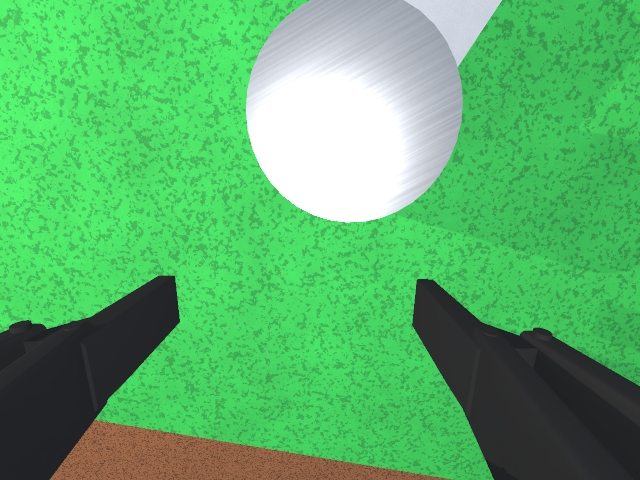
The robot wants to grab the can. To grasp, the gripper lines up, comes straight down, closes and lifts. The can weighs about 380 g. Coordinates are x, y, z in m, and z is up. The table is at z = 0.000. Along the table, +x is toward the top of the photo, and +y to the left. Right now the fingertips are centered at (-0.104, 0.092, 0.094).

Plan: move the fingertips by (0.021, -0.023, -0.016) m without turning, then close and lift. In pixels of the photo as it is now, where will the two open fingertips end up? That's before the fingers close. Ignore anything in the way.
(233, 246) and (452, 250)

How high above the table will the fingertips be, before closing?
0.077 m

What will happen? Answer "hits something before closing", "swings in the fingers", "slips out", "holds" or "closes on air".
closes on air
